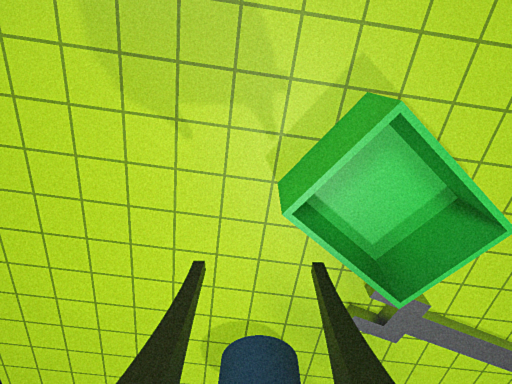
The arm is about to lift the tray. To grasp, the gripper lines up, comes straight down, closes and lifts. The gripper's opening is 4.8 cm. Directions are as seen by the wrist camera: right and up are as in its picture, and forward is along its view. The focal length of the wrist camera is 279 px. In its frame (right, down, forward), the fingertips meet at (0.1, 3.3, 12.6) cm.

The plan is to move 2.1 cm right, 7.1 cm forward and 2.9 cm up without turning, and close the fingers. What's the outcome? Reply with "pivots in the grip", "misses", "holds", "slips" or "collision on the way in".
holds

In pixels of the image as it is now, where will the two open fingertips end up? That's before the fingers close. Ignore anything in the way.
(252, 198) and (320, 198)

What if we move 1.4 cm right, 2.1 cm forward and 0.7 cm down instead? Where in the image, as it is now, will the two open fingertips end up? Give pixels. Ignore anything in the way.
(239, 267) and (330, 269)

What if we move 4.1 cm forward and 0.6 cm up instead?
(217, 237) and (297, 238)
